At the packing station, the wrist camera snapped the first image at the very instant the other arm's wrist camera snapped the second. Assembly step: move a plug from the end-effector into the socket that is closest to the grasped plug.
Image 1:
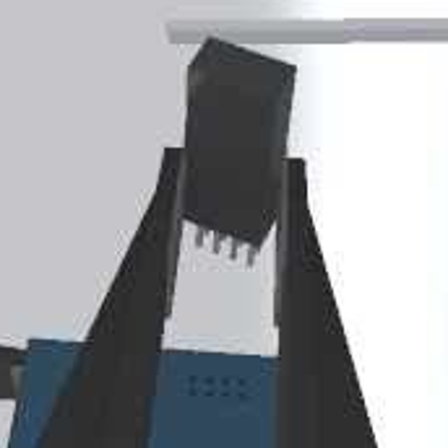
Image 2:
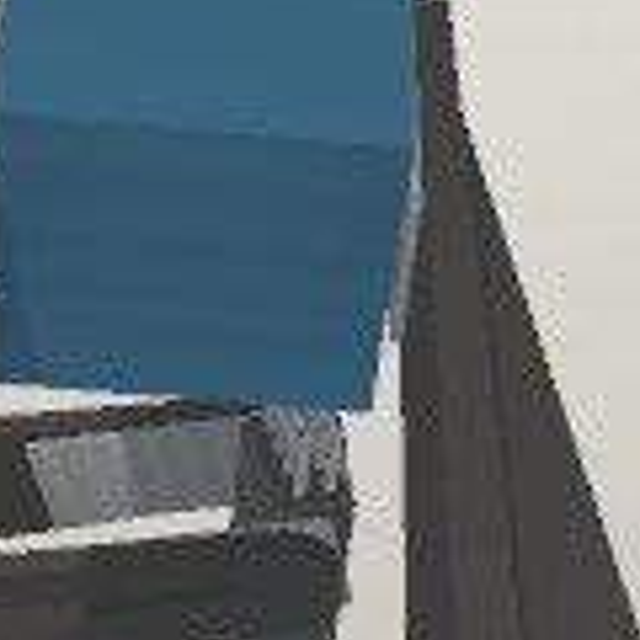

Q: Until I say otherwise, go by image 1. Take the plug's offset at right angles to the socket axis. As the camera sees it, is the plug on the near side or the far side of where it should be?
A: the far side
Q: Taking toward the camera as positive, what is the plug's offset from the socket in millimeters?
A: -5.2 mm
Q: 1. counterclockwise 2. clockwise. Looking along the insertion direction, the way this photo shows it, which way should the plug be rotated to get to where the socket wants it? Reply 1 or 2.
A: 1
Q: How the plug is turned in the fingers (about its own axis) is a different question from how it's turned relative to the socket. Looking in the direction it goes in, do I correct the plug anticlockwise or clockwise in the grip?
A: anticlockwise
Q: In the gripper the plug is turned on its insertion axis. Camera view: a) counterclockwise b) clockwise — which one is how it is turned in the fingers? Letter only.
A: b
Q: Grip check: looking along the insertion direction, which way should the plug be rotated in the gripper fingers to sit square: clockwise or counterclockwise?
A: Counterclockwise
